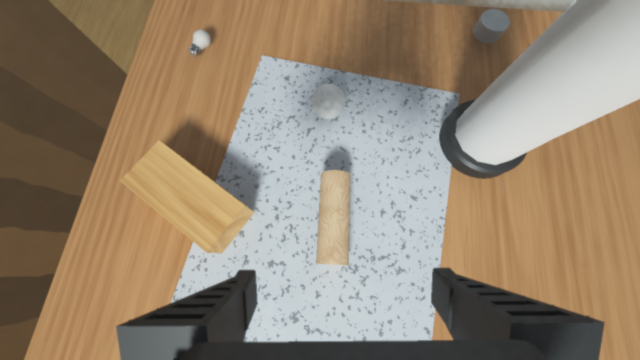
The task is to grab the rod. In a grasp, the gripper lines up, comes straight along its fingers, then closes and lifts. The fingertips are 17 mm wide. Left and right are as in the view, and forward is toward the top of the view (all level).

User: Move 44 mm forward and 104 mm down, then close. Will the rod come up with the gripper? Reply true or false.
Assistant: false

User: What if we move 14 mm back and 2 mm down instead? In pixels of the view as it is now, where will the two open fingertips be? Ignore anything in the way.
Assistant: (256, 316) and (433, 314)

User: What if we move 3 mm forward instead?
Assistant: (257, 281) and (430, 279)

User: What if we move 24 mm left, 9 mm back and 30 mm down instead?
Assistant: (229, 298) and (374, 297)

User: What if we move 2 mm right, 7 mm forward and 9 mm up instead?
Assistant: (257, 274) and (440, 272)
